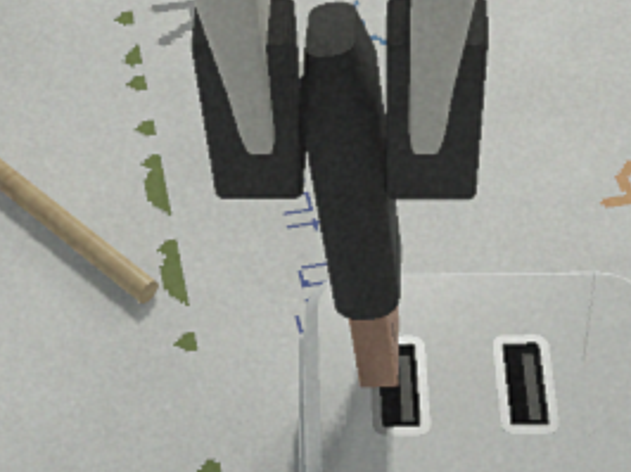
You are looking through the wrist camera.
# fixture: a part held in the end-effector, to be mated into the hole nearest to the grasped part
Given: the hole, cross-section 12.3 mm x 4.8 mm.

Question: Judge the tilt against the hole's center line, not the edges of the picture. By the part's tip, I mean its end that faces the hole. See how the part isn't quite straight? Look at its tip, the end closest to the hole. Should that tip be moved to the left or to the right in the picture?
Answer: Left

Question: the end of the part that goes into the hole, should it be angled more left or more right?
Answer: left

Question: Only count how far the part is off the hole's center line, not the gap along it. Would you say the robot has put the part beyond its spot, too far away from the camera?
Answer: Yes

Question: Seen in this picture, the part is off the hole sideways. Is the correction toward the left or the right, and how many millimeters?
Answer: Toward the right, 2.7 mm

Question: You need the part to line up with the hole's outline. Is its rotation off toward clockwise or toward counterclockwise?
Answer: It's off toward clockwise.

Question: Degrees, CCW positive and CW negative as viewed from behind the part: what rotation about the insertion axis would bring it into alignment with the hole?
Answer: 4°

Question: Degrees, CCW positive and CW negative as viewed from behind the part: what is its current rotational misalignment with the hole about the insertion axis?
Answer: -4°

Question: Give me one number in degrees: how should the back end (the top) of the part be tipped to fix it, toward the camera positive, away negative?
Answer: +11°

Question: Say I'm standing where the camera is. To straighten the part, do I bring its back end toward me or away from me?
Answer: Toward
